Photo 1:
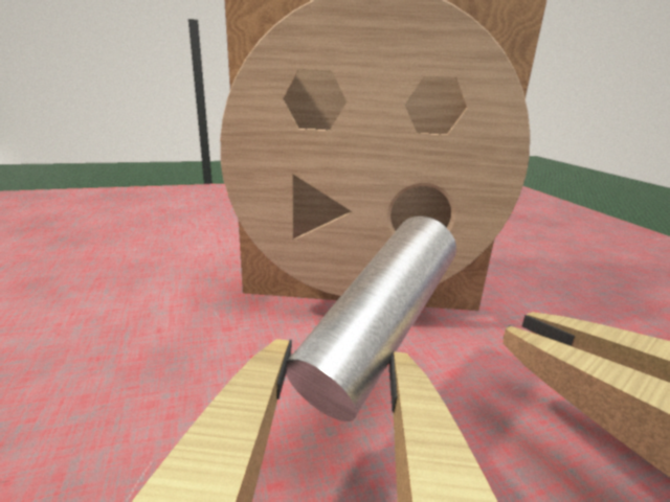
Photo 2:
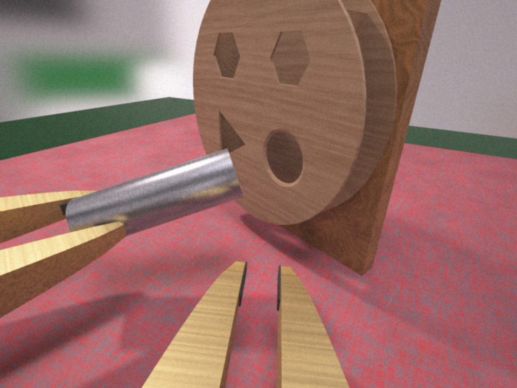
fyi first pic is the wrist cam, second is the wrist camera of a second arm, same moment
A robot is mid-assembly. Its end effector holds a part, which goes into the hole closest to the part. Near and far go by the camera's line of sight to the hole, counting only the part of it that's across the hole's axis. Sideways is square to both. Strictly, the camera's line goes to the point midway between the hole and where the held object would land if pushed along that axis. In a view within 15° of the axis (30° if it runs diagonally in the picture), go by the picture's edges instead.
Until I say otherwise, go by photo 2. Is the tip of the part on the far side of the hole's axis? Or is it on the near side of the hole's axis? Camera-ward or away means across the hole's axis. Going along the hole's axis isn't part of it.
Far side
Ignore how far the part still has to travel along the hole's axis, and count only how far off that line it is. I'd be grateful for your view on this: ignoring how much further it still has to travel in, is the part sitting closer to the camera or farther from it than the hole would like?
farther
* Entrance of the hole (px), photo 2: [282, 158]
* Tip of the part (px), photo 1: [426, 242]
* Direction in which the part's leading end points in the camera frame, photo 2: [0.95, -0.32, 0.04]
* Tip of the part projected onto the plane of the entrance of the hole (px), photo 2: [280, 160]
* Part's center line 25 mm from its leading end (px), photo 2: [194, 186]
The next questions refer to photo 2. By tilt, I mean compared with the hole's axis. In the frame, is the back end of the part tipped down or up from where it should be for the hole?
down
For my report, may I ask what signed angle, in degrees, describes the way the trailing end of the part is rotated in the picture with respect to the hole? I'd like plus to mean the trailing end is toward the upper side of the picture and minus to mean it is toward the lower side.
-3.0°
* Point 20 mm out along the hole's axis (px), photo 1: [425, 228]
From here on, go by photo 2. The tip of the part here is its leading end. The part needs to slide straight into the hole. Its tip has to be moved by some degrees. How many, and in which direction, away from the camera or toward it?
33.6 degrees, away from the camera.
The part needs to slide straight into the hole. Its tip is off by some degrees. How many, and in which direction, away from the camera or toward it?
33.6 degrees, toward the camera.
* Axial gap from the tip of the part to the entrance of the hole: 36.2 mm
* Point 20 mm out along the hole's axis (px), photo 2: [258, 164]
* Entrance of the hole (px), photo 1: [421, 216]
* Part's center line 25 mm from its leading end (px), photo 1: [403, 273]
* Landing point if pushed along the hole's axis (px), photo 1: [417, 219]
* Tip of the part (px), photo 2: [235, 172]
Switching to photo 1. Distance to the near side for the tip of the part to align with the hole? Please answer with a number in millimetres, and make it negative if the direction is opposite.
0.9
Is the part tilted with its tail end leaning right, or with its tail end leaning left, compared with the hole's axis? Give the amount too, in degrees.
33.5 degrees left
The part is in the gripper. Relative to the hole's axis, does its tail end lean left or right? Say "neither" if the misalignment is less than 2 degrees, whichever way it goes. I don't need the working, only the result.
Left
